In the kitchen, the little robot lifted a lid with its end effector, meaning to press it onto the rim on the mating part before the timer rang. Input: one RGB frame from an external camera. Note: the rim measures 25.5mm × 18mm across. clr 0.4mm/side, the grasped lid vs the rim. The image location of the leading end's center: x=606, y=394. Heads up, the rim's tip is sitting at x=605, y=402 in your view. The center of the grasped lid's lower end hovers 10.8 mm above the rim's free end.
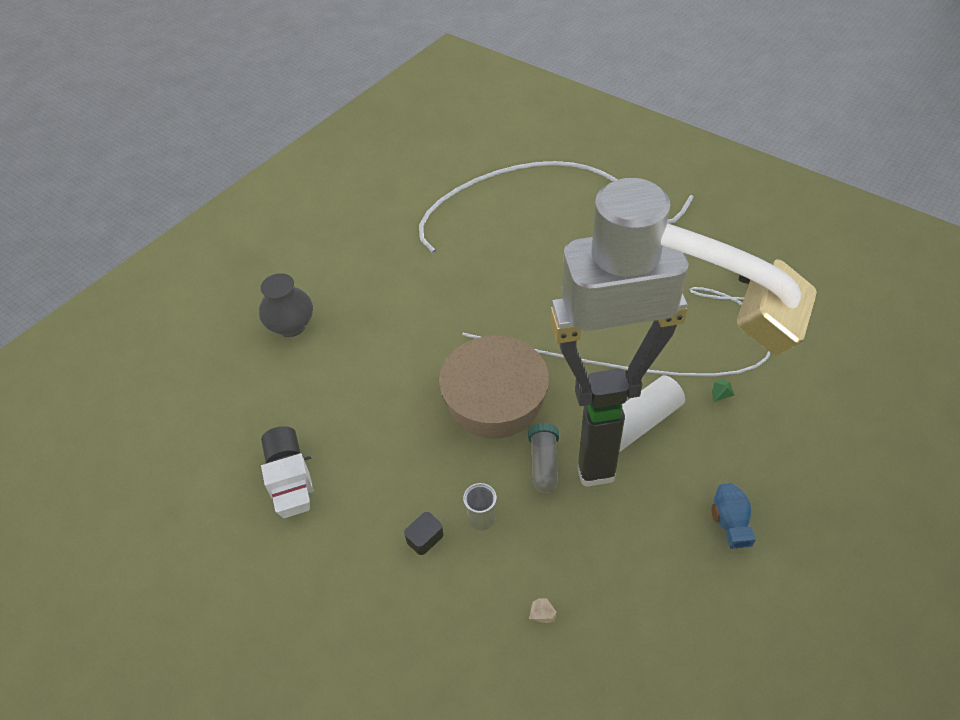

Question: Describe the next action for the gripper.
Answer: It's lined up and straight, so guide it straight on.

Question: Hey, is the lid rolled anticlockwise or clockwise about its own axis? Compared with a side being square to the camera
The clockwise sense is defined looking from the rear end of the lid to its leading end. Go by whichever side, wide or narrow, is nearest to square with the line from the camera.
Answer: anticlockwise
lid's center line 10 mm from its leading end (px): x=607, y=387
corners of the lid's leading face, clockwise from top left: x=584, y=386, x=620, y=381, x=628, y=403, x=591, y=409
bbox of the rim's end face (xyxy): [587, 391, 623, 413]
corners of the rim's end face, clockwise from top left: x=587, y=396, x=617, y=391, x=623, y=408, x=593, y=413
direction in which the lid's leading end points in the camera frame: [0.05, 0.62, 0.78]
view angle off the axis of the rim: 36°
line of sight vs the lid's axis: 36°
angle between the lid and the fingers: 0°
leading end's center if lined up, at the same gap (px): x=606, y=394
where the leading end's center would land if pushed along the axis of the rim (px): x=605, y=402
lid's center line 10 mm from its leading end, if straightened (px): x=607, y=387
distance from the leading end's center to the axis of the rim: 0.0 mm
